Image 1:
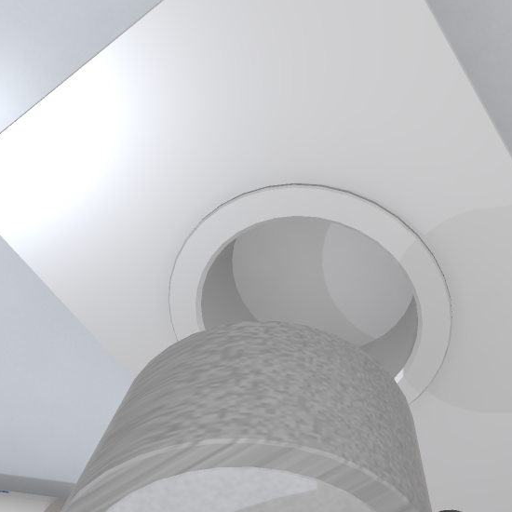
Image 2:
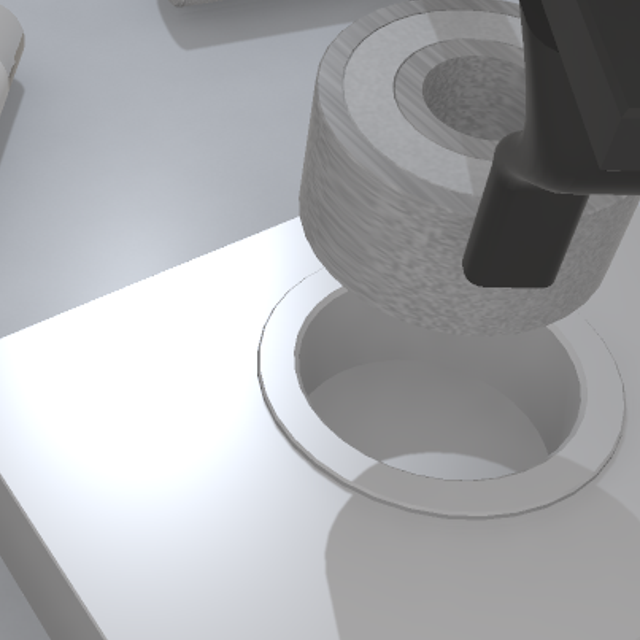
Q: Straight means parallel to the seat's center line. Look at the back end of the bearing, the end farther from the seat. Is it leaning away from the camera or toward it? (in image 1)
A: Toward it
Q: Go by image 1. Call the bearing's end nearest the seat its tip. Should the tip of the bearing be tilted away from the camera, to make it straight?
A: No
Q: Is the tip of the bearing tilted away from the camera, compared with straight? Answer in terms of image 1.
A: Yes
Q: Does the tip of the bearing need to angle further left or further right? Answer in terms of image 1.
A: Further right
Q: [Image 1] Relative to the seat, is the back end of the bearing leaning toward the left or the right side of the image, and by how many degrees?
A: Toward the right side, 7 degrees
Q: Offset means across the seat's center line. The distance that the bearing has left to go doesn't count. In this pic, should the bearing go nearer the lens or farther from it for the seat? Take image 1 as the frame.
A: Nearer
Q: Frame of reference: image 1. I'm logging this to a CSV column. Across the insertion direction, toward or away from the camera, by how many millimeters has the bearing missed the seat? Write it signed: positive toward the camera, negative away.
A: -2.6
